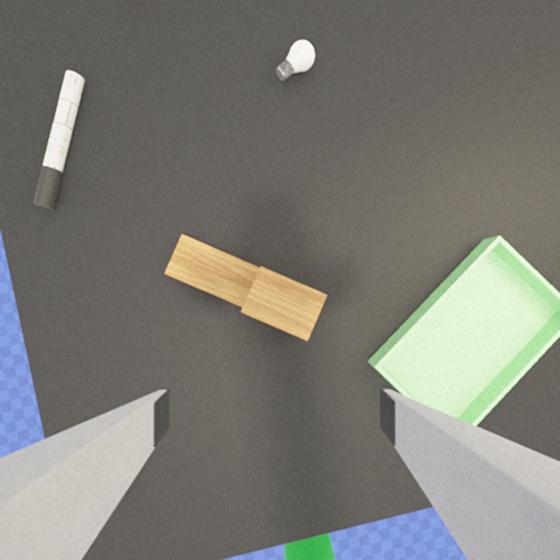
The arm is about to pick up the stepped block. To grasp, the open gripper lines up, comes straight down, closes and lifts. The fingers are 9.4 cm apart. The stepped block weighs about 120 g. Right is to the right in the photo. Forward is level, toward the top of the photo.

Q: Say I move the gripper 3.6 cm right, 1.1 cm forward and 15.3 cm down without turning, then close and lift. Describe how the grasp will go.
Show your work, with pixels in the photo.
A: Open fingertips: (263, 331) and (360, 331)
Their height above the table: 2.9 cm
Way in: clear.
The fingers overlap it by 2.4 cm from their tips.
They meet a corner or a slope.
That's too steep for friction to hold.
Answer: It slips out as the fingers close.

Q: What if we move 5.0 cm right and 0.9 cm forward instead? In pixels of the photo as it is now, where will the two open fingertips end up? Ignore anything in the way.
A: (282, 388) and (489, 388)

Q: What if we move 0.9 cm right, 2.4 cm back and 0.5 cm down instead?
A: (192, 456) and (395, 455)
